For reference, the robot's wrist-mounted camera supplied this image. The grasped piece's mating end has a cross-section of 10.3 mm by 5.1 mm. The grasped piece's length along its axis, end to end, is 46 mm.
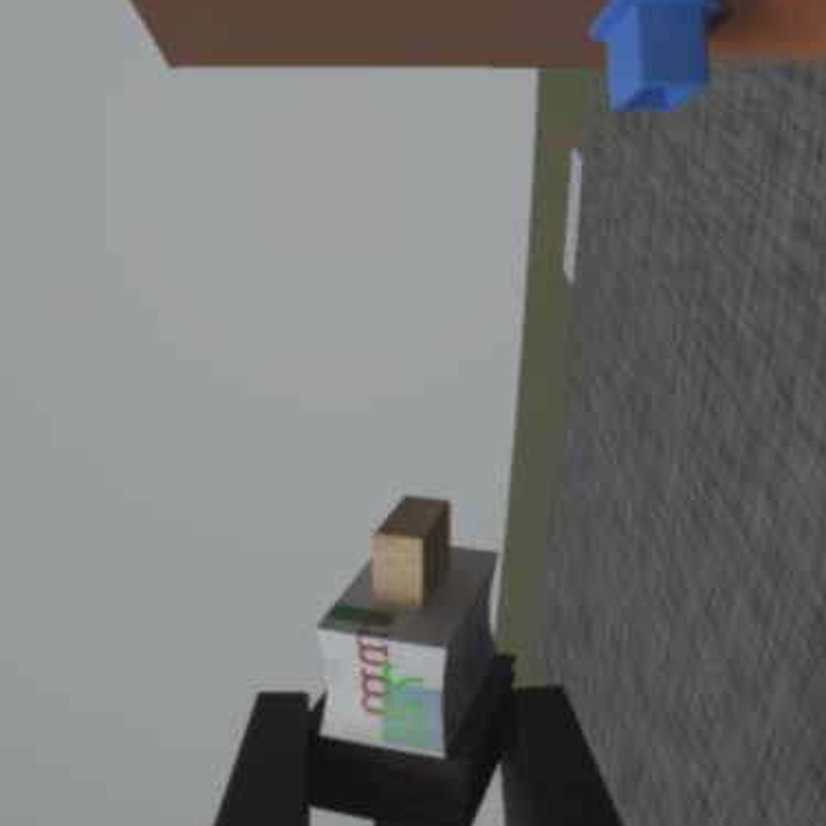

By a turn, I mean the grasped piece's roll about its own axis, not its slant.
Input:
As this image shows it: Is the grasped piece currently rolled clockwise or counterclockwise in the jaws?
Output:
clockwise
